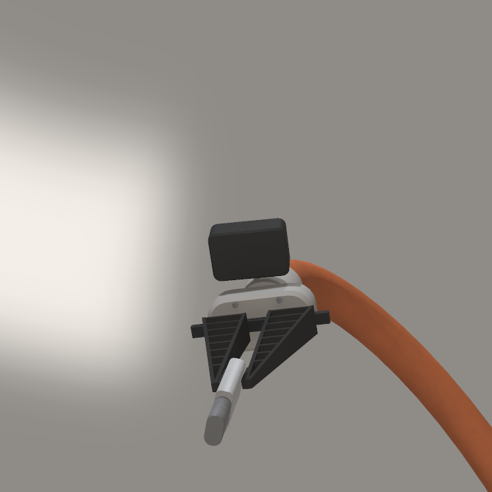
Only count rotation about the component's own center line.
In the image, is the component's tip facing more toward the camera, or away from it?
Toward

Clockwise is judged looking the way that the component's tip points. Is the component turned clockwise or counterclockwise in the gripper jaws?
Counterclockwise
